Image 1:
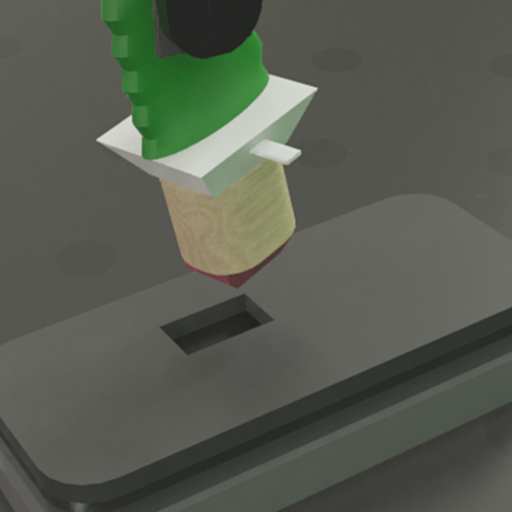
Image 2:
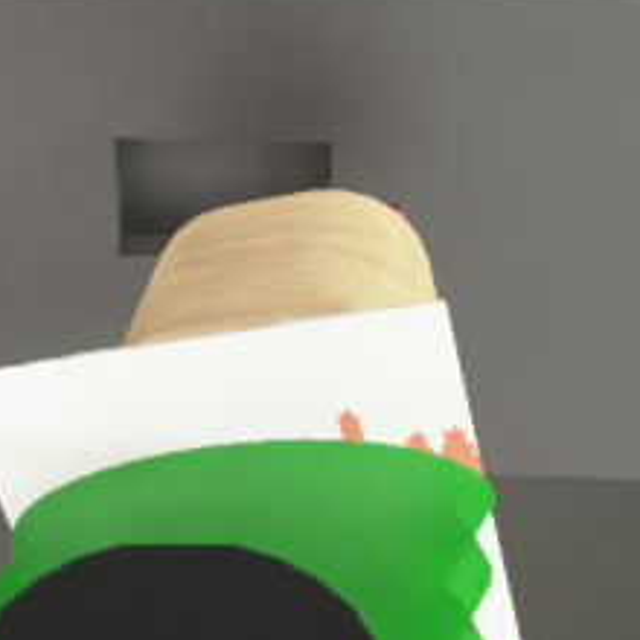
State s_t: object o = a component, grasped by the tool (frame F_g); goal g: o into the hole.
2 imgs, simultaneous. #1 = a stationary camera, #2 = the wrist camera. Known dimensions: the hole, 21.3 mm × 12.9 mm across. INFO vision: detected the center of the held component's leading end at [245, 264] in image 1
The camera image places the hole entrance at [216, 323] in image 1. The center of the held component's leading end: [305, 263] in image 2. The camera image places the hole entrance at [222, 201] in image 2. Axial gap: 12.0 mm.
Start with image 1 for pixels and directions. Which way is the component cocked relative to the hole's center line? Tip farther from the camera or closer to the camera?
farther
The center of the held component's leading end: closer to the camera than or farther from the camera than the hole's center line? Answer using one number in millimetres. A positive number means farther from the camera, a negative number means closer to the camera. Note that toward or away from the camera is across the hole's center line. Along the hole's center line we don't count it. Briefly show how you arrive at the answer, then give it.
Image 1: tip at [245, 264], hole at [216, 323]
Image 2: tip at [305, 263], hole at [222, 201]
Let g be the gap along the axis, d the offset away from image 1's camera, and s the offset to the right in image 1
s ≈ 7.4 mm
In image 1 it looks 11.7 mm out along the axis: 0.82 g + 0.57 d - 0.01 s = 11.7
In image 2 it looks 5.2 mm out along the axis: 0.43 g - 0.82 d + 0.37 s = 5.2
Solving: g = 12.1 mm, d = 3.3 mm
Final answer: 3.3
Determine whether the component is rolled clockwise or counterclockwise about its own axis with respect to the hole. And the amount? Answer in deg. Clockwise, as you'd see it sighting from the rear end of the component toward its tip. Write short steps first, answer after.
Across its tip, its midline runs from [223, 283] to [266, 247]
Matched to the hole, that would run from [217, 279] to [272, 250]
So it's rolled about 17° counterclockwise
Final answer: counterclockwise, 17 deg
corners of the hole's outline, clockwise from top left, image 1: [159, 326], [244, 293], [274, 320], [187, 355]
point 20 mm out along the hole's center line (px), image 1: [208, 244]
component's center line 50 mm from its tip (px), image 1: [193, 62]
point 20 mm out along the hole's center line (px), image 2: [215, 300]
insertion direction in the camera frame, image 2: [0.06, -0.54, 0.84]
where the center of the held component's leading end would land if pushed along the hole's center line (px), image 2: [302, 206]
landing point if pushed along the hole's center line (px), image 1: [249, 311]
